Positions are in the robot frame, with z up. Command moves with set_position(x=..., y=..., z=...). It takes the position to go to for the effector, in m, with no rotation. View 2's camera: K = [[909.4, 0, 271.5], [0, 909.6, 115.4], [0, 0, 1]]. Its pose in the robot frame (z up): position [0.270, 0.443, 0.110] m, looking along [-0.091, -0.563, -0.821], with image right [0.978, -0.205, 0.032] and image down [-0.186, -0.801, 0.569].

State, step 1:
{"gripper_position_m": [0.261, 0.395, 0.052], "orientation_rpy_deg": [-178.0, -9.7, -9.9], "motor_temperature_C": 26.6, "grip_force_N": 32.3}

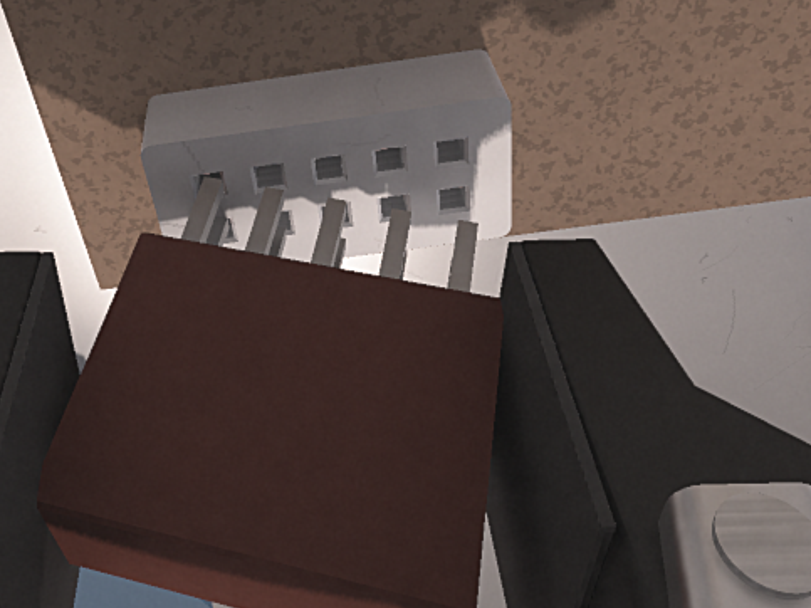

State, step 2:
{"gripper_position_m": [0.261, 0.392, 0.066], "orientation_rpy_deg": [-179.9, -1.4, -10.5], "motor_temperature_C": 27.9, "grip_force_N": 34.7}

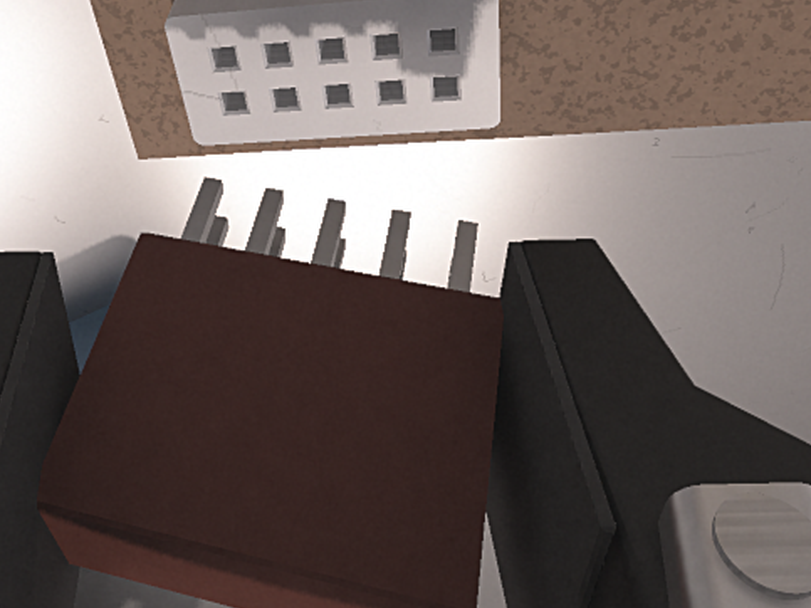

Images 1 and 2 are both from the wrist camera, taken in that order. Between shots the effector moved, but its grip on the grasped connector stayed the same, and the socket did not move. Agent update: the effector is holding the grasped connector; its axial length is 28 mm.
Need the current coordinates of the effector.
[0.261, 0.392, 0.066]
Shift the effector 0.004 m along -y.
set_position(x=0.261, y=0.388, z=0.066)
